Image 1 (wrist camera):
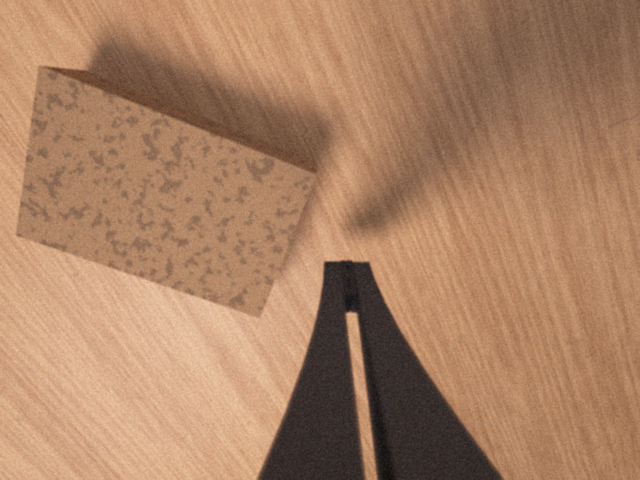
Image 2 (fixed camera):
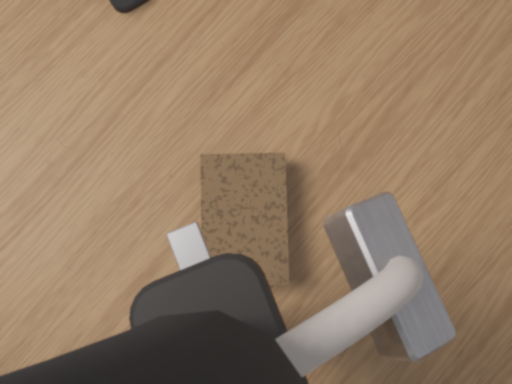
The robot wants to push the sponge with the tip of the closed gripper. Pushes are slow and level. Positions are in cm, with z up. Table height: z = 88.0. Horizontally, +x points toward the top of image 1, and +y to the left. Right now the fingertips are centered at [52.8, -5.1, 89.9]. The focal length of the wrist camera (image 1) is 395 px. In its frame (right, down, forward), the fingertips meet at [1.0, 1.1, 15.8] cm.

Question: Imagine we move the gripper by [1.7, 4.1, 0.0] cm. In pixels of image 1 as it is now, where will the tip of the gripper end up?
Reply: [239, 228]

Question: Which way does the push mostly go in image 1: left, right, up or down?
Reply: left

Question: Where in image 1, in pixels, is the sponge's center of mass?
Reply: [174, 197]

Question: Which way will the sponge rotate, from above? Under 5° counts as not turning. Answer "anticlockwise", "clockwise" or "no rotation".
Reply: no rotation

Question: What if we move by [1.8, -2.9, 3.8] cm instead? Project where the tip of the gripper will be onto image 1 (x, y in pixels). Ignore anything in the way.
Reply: [454, 266]

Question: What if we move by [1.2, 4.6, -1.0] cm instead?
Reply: [234, 230]

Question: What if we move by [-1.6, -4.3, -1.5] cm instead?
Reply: [439, 286]

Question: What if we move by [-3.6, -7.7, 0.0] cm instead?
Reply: [523, 344]

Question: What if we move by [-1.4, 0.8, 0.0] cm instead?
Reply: [326, 298]

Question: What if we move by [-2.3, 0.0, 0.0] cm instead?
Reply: [344, 318]
